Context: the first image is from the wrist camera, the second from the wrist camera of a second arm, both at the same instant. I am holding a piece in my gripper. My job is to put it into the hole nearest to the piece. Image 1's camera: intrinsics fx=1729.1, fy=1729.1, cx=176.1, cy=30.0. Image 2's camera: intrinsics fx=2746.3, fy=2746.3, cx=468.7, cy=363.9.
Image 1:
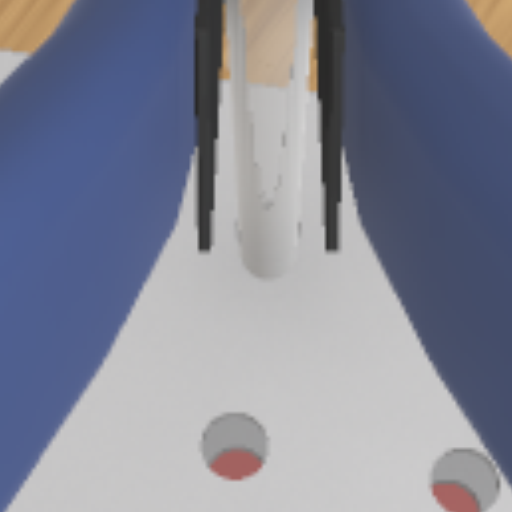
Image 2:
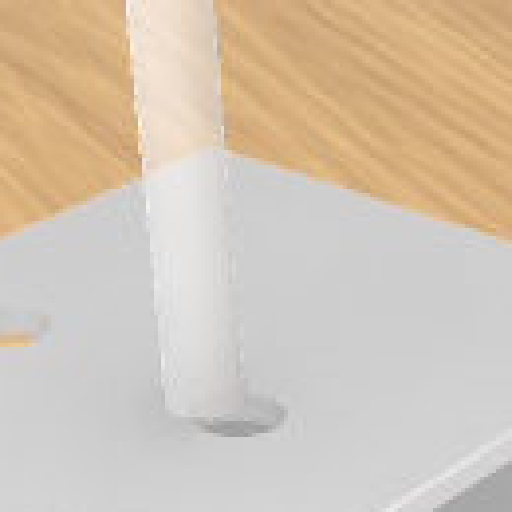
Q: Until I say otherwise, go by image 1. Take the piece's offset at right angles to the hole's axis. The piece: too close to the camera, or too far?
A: Too close
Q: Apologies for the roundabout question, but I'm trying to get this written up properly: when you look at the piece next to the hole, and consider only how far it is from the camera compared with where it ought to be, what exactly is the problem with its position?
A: It's too close to the camera
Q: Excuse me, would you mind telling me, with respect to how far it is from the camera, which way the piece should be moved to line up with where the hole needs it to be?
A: Farther from the camera
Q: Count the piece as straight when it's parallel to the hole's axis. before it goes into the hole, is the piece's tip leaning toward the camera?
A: no
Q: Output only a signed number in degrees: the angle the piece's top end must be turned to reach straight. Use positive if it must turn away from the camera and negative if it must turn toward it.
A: 5.1
